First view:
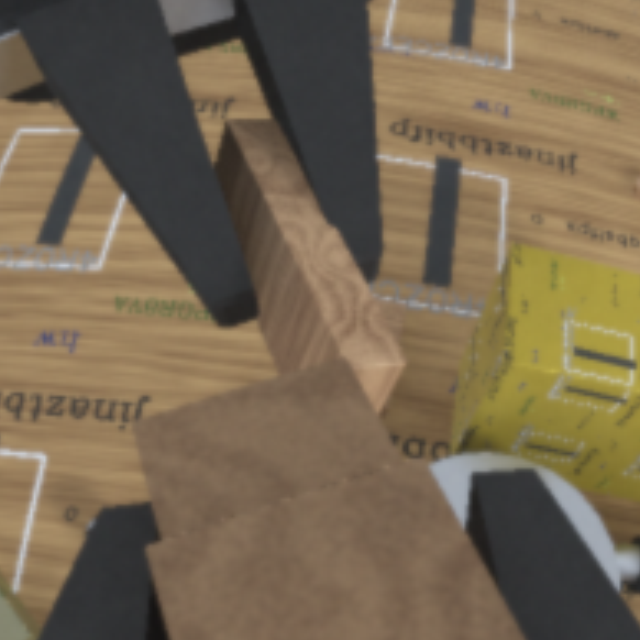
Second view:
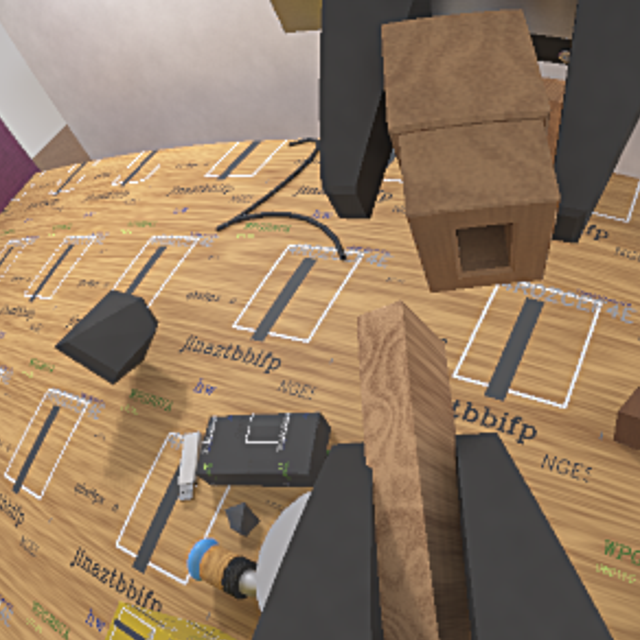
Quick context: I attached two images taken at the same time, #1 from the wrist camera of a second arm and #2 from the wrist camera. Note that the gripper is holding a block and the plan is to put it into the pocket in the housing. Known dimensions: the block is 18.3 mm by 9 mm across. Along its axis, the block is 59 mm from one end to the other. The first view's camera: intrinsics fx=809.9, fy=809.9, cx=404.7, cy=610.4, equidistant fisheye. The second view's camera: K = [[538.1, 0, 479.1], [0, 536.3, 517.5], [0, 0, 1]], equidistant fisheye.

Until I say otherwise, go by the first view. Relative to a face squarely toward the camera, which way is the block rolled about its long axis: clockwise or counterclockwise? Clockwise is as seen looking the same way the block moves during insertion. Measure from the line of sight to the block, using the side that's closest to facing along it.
counterclockwise

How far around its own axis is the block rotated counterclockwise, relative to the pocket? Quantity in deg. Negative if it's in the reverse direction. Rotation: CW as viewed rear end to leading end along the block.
17

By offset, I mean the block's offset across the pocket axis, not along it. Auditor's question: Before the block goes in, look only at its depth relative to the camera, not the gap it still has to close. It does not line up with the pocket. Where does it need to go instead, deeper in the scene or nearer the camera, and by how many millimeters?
Nearer the camera, 8 mm

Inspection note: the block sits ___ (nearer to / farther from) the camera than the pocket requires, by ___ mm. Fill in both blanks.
Farther from, 8 mm

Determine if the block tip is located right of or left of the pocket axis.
right

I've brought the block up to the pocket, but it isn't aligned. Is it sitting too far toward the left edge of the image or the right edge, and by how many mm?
The right edge, 16 mm

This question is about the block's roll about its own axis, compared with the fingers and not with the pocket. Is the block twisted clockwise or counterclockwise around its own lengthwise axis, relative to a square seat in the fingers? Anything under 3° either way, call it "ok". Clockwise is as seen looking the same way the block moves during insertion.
counterclockwise

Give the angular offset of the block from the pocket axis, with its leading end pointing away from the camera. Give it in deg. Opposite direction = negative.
12

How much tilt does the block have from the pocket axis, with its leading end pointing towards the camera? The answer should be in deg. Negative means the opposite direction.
-12
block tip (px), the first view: [357, 408]
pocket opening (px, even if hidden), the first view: [258, 484]
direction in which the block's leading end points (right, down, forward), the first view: [0.39, 0.88, -0.28]
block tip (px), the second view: [403, 328]
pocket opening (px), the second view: [485, 252]
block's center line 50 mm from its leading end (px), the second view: [432, 601]
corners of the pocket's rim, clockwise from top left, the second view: [455, 231], [513, 225], [510, 270], [462, 276]
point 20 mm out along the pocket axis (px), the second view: [499, 353]
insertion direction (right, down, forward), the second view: [-0.12, -0.99, -0.03]
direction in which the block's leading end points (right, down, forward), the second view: [-0.13, -0.98, 0.17]
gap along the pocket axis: 1.1 cm
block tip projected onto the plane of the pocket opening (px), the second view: [397, 274]
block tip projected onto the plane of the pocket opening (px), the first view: [388, 466]
